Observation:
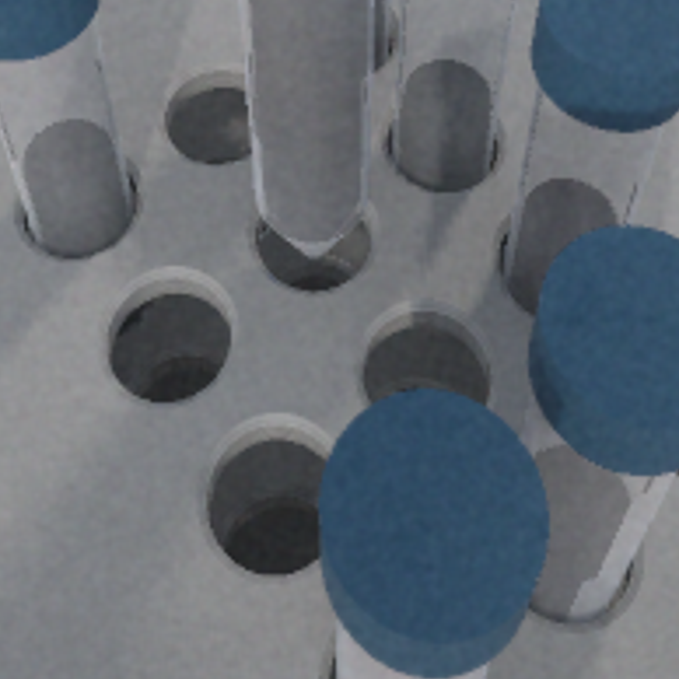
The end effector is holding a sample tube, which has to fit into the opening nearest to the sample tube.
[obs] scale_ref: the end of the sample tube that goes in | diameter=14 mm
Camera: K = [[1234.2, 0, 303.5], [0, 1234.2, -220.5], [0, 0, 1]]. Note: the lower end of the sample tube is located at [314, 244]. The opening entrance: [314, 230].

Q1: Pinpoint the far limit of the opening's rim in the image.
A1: [312, 176]
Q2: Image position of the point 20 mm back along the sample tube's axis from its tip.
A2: [311, 154]
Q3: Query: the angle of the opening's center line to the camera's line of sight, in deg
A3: 28
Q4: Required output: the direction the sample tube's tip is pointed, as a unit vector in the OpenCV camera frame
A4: [0.02, 0.77, 0.64]
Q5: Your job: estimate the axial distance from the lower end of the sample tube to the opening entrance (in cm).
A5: 0.3
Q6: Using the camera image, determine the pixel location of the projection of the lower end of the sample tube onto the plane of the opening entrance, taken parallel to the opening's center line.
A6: [314, 254]
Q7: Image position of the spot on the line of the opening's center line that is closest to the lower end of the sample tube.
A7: [313, 220]
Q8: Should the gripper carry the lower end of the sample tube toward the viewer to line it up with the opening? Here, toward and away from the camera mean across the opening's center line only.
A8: No
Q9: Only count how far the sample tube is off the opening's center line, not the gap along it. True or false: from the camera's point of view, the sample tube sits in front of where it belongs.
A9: True
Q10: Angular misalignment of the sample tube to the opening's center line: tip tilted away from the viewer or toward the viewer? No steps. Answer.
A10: Toward
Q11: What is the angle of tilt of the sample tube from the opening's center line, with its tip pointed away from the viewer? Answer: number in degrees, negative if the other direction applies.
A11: -3
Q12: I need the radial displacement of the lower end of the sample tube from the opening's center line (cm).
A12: 0.3
